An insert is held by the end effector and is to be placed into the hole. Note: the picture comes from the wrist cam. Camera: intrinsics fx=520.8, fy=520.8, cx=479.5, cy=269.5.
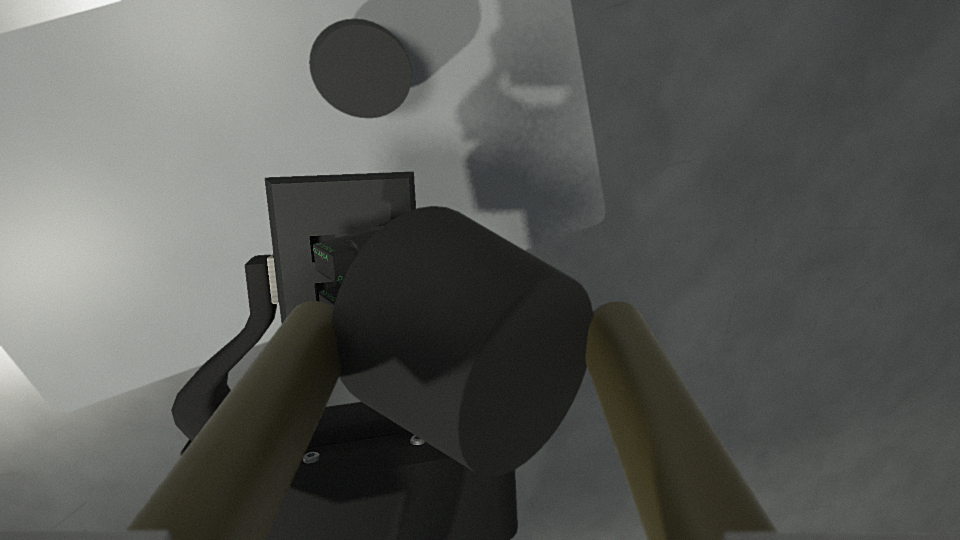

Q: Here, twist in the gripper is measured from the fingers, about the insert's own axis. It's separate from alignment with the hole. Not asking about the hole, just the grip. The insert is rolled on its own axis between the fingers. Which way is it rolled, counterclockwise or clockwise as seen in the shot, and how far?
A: Clockwise, 2°
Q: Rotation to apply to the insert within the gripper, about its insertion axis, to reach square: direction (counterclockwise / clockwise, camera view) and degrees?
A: counterclockwise, 2°
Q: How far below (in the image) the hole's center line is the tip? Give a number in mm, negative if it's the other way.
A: -3.0
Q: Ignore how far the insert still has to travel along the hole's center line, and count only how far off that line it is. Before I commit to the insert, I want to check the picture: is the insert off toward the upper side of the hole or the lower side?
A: It's off toward the upper side in the picture.
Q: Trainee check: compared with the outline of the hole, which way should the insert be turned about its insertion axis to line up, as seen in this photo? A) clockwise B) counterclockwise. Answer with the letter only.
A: A
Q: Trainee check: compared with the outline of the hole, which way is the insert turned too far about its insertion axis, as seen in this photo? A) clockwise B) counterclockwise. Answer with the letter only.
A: B
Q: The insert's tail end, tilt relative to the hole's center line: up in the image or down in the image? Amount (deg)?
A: Down, 12°
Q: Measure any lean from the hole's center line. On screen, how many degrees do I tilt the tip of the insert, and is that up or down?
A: 12°, down
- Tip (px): [351, 269]
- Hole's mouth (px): [351, 269]
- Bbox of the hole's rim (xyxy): [309, 231, 390, 307]
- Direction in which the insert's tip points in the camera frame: [-0.69, -0.32, 0.64]
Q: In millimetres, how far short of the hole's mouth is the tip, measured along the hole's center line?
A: Can't tell exactly from nearly end-on: about 11 to 29 mm. A side view would settle it.
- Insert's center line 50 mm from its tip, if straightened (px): [356, 312]
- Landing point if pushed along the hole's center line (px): [350, 260]
